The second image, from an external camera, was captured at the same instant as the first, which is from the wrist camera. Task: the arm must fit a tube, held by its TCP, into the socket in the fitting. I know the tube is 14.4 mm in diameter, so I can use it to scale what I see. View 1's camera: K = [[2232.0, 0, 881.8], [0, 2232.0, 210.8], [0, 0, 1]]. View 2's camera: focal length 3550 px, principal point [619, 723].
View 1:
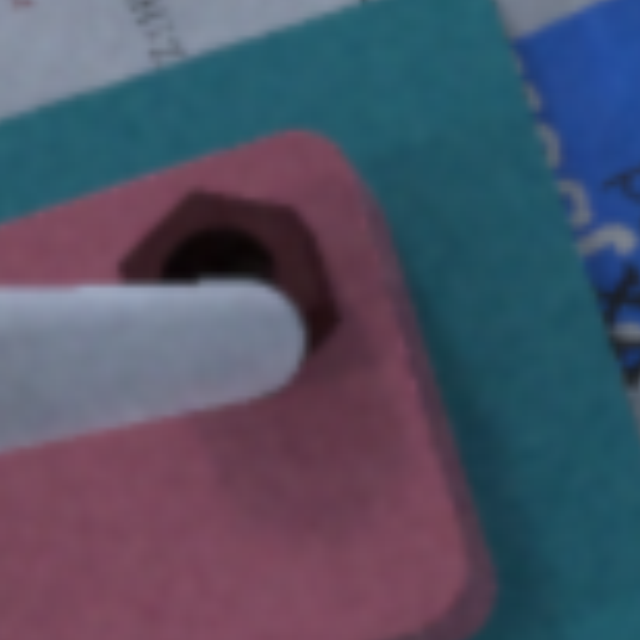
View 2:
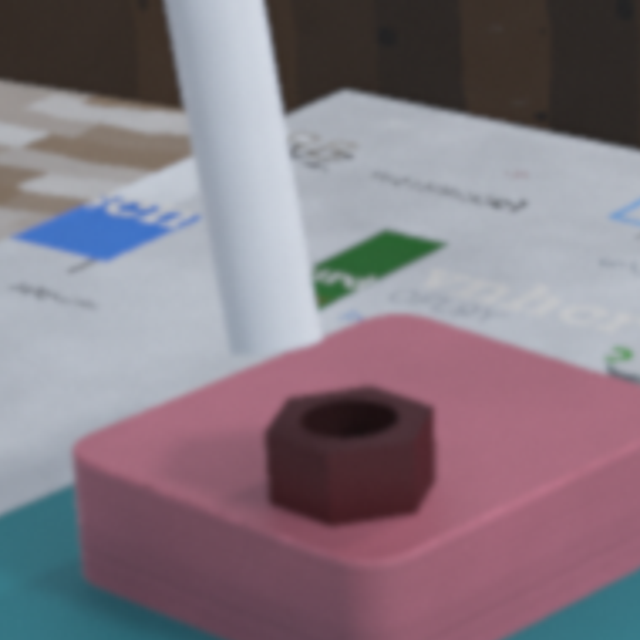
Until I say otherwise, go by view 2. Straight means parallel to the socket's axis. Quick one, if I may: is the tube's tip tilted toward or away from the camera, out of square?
Toward
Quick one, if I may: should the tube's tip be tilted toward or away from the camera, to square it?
Away
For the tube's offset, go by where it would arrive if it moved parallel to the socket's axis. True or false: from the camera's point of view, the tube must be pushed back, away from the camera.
False
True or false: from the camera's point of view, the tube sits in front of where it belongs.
False
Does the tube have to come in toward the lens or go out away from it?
in
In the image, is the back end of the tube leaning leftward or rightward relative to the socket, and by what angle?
Leftward, 6.5°
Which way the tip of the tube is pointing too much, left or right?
It points too much to the right.
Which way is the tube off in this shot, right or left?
It's off to the left.
